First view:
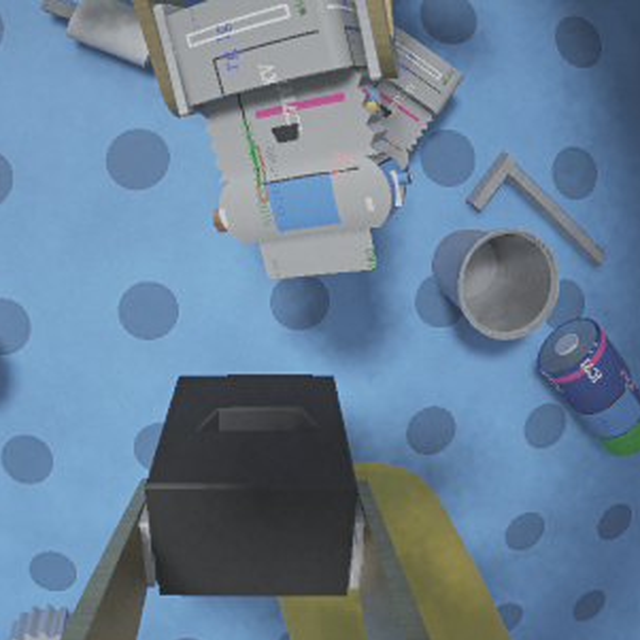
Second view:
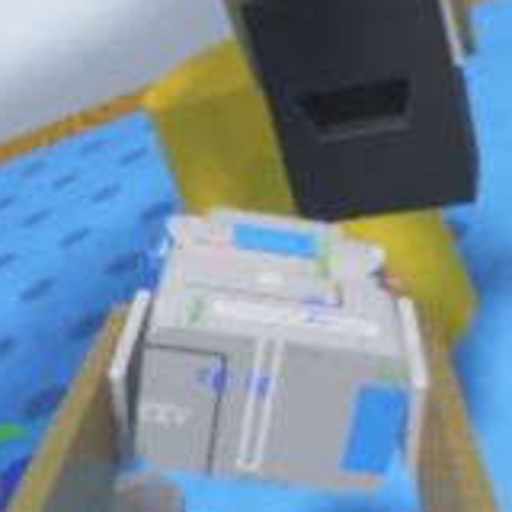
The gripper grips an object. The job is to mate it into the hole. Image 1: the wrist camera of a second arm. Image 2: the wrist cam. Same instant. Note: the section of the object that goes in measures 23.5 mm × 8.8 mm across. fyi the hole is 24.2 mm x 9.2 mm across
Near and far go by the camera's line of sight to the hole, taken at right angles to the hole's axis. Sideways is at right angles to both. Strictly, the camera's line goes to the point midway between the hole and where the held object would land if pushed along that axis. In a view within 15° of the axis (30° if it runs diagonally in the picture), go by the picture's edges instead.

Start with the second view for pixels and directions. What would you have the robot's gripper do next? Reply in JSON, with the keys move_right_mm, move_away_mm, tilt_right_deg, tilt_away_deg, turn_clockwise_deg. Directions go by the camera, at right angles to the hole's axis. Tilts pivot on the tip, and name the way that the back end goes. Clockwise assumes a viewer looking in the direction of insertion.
{"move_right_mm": 2.9, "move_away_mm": -18.5, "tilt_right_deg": -11, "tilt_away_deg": 8, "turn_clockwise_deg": -24}
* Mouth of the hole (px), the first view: (258, 418)
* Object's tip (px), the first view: (328, 268)
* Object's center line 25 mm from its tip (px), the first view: (301, 150)
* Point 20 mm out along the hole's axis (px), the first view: (258, 326)
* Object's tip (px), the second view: (270, 237)
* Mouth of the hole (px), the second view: (355, 110)
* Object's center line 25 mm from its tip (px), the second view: (270, 299)
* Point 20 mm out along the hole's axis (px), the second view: (339, 143)
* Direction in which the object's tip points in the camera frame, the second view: [-0.02, -0.49, 0.87]
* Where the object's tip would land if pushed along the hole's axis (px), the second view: (302, 178)
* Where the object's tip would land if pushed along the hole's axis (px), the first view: (323, 393)
